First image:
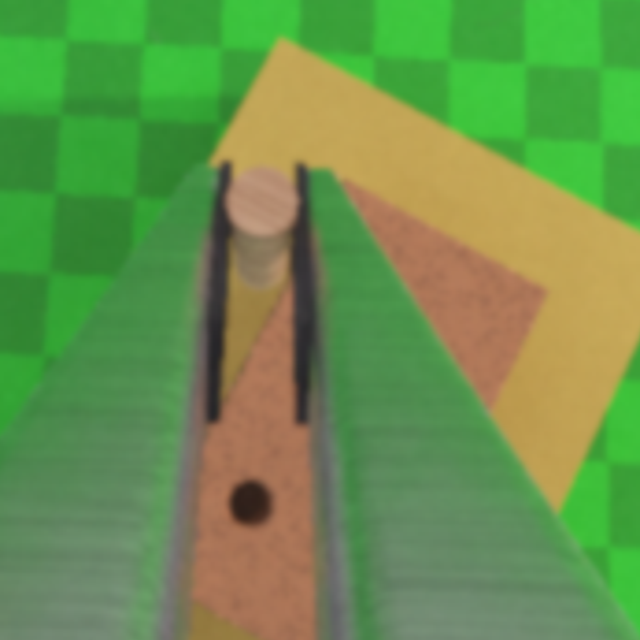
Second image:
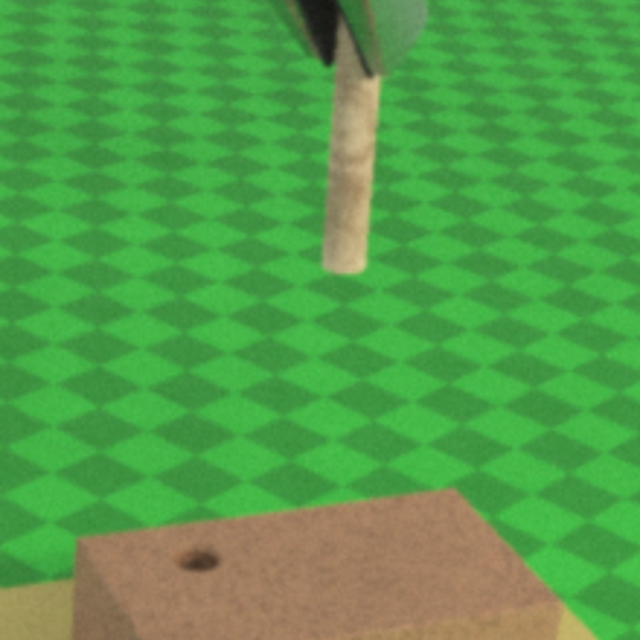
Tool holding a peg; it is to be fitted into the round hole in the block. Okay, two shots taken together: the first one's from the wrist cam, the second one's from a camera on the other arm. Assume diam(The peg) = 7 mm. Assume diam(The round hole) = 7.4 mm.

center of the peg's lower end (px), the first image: (260, 263)
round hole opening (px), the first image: (250, 503)
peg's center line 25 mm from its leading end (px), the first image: (261, 240)
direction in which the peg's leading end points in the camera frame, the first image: [0.00, 0.23, 0.97]
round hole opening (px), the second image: (196, 557)
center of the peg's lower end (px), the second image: (343, 266)
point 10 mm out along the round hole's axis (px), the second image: (200, 504)
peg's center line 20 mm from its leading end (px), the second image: (352, 143)
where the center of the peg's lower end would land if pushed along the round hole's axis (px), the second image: (315, 487)
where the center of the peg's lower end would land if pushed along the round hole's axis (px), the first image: (245, 291)

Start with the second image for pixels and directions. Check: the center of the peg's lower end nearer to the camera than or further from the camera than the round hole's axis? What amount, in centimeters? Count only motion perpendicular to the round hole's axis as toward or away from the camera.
2.82 cm further

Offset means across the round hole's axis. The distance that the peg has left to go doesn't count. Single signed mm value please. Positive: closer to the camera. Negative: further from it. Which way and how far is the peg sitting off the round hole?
-28.2

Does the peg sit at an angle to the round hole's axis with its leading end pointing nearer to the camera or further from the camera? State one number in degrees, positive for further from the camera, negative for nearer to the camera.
-2

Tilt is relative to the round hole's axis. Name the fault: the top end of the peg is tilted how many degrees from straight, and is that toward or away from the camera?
2 degrees away from the camera

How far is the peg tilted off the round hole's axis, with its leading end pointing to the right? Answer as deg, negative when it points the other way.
3

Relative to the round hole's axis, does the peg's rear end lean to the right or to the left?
left

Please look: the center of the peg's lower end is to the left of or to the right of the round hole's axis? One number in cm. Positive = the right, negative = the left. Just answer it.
1.91

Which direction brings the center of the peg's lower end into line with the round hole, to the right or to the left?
left

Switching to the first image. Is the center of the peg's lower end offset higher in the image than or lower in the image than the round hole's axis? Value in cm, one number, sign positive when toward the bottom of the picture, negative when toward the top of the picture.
-3.40
